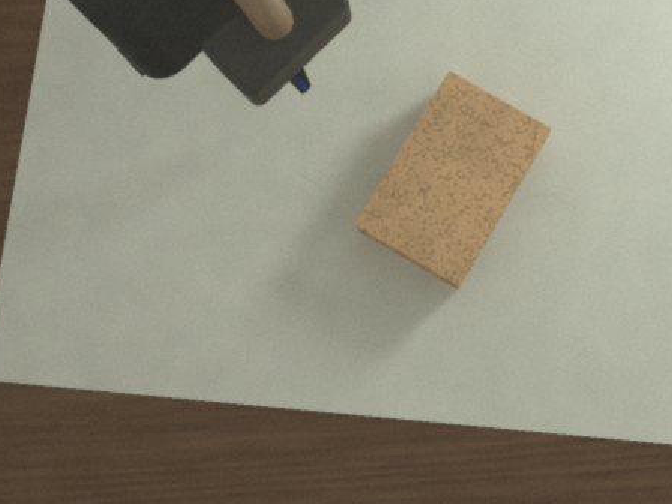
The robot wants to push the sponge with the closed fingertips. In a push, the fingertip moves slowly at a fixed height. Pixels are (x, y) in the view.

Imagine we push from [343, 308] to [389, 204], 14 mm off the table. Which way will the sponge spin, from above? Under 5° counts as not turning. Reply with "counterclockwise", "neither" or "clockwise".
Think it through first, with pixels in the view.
In the view, it goes mostly up.
The center of mass is at [453, 181].
The push's line passes left of the center of mass.
Pushing up, left of the center of mass, turns it clockwise.
Answer: clockwise
